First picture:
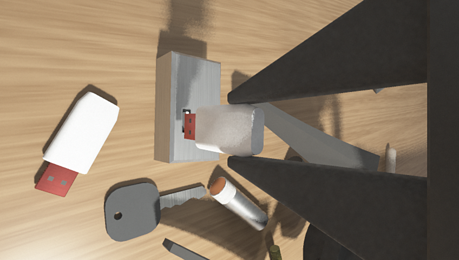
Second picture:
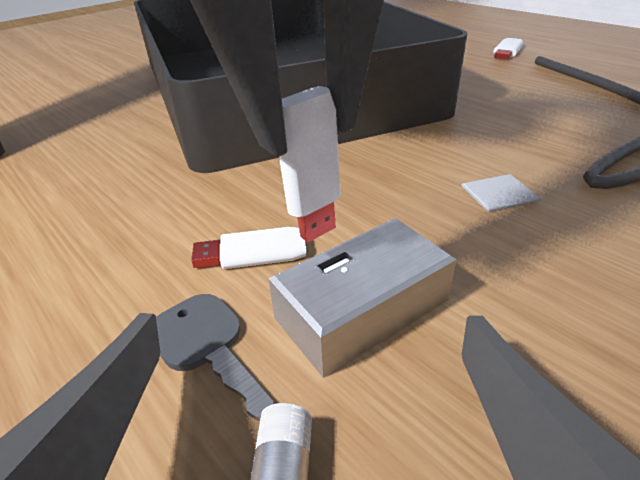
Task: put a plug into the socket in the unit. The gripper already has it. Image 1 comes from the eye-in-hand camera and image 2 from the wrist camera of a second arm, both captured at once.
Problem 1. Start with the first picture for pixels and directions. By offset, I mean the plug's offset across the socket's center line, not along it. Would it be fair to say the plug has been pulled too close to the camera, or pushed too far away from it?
pulled
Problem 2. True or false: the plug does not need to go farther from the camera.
False
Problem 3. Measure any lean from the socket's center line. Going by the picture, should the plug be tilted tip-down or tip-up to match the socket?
tip-down
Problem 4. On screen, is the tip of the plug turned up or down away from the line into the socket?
up
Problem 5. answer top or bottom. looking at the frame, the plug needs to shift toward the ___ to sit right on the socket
top
